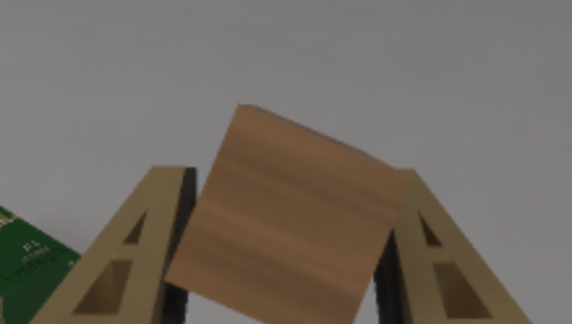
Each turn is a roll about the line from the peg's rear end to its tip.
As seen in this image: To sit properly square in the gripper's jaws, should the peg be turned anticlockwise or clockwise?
Anticlockwise
